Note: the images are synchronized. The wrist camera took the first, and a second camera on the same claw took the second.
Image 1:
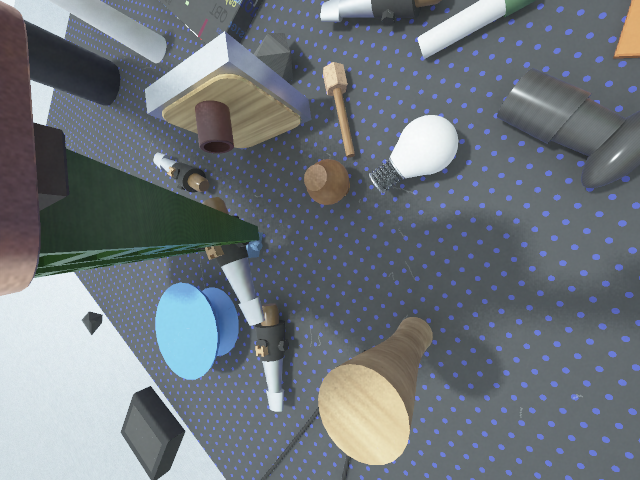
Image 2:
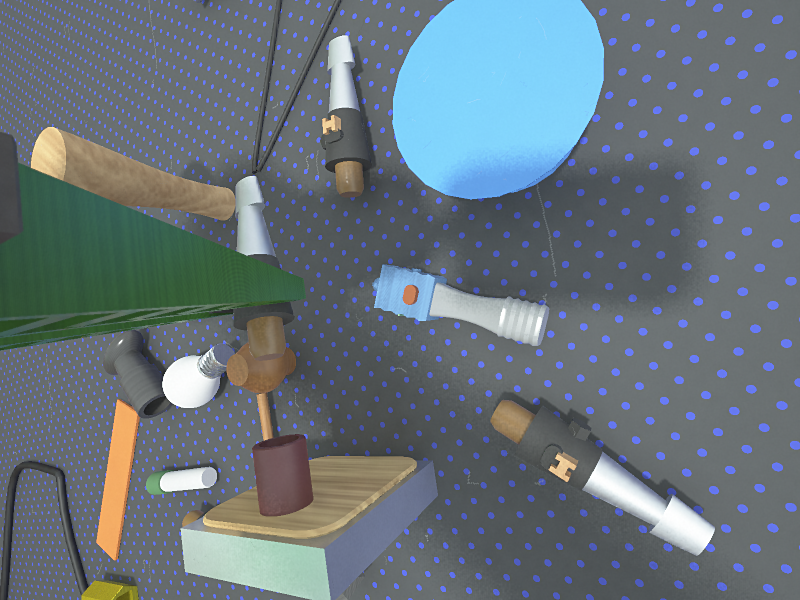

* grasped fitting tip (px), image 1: [211, 200]
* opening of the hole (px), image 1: [217, 147]
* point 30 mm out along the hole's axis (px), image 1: [223, 200]
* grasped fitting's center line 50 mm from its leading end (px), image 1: [244, 288]
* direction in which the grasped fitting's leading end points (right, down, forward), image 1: [-0.36, -0.93, 0.03]
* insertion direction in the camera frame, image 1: [-0.15, -0.99, 0.08]
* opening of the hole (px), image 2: [279, 441]
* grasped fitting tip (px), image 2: [269, 357]
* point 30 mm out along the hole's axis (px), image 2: [268, 355]
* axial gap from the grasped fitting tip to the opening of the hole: 29.4 mm
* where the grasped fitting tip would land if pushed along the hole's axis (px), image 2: [280, 444]
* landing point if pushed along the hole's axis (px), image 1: [205, 147]
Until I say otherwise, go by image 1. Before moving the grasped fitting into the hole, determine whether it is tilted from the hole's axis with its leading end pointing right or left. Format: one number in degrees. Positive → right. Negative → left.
-12.8
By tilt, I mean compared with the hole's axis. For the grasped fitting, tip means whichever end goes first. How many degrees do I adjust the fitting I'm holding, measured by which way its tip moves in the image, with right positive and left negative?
12.8°
